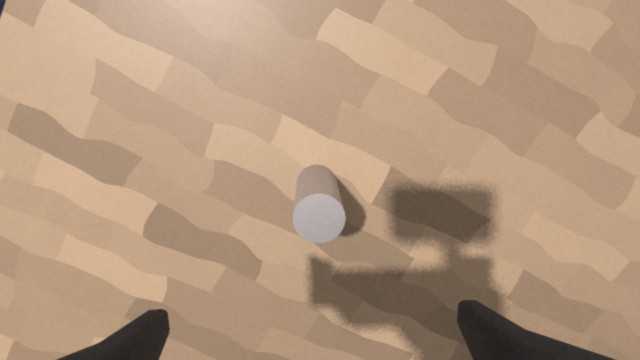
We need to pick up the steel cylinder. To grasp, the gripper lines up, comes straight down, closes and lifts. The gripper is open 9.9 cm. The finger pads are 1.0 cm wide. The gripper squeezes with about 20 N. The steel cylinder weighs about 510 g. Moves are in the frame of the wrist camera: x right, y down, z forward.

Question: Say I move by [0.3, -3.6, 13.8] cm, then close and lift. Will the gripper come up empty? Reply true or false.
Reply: false

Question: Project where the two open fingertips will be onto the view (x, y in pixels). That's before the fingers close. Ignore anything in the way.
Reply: [249, 197] and [393, 194]

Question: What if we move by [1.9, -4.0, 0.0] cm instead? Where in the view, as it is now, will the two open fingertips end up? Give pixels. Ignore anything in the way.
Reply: [225, 204] and [513, 197]

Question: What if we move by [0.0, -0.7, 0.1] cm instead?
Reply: [169, 300] and [456, 292]

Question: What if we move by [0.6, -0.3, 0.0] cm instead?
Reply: [186, 312] and [474, 304]

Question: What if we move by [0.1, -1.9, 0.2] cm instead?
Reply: [175, 262] and [458, 254]

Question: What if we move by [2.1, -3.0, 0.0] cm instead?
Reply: [231, 232] and [518, 225]

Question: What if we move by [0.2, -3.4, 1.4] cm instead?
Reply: [187, 216] and [448, 210]

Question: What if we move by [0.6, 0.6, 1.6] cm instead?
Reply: [200, 320] and [458, 313]
